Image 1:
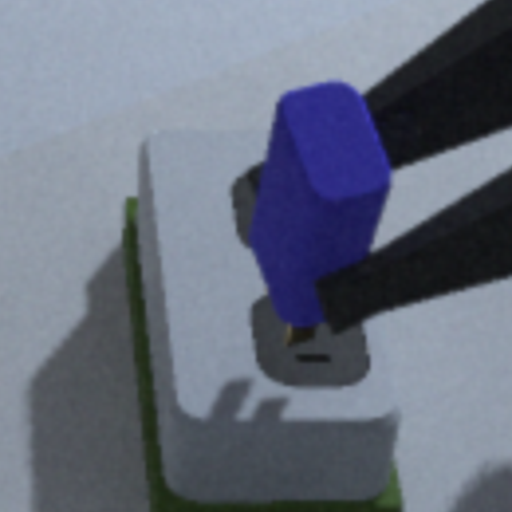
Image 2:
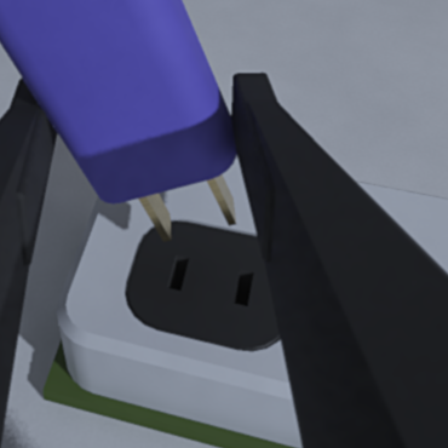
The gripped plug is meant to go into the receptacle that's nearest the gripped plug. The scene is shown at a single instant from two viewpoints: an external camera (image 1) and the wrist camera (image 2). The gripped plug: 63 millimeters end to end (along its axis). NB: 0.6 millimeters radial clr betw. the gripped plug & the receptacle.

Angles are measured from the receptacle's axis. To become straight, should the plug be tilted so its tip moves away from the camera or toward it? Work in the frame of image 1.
It should be tilted so its tip moves toward the camera.
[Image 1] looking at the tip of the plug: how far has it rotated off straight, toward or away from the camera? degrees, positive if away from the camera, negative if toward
+20.8°
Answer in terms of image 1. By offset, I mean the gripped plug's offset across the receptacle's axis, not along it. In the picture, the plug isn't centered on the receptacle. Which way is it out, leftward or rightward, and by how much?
Leftward, 5.1 mm
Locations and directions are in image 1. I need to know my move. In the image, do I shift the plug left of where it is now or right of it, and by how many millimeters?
Right of it, 5.1 mm
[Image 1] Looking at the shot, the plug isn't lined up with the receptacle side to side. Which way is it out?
Left
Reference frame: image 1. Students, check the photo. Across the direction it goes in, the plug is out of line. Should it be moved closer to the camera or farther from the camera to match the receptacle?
Farther
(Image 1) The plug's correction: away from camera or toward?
Away from the camera.
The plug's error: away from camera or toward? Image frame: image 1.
Toward the camera.
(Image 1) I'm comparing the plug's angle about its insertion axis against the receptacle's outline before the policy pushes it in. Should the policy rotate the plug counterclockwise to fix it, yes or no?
No.
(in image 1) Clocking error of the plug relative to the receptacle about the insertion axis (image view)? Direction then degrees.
CCW 15.8 deg
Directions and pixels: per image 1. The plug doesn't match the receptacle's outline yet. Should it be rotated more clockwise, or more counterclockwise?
It should be rotated more clockwise.
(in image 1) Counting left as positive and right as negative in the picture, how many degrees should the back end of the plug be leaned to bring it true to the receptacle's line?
4.5°
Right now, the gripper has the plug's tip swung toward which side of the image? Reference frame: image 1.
Left
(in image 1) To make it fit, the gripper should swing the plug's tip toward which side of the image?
Right
